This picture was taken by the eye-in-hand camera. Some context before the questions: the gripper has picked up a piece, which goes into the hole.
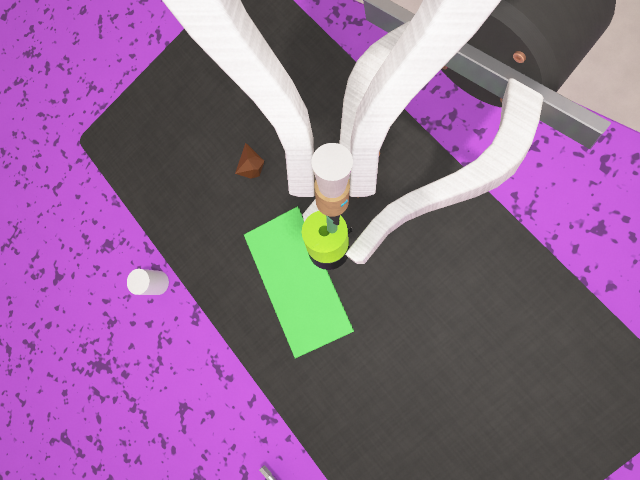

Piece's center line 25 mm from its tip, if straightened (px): (327, 201)
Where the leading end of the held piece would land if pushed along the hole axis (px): (332, 228)
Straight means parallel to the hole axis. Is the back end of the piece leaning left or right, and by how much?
Right, 3°
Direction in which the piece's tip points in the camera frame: [0.02, 0.28, 0.96]
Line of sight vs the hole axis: 21 degrees
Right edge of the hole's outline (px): (330, 229)
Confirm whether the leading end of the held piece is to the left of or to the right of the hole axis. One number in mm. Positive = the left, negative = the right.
-3.1
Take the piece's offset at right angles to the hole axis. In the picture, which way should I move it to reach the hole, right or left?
left
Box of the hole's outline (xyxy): [318, 225, 330, 236]
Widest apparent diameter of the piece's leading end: 11 px
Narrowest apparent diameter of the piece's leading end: 10 px
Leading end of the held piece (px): (332, 228)
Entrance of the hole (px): (324, 230)
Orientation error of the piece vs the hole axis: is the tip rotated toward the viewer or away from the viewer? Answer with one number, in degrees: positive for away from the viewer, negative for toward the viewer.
+4
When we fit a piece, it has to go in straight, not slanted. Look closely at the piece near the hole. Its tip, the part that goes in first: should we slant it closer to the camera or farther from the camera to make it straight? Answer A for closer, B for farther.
A
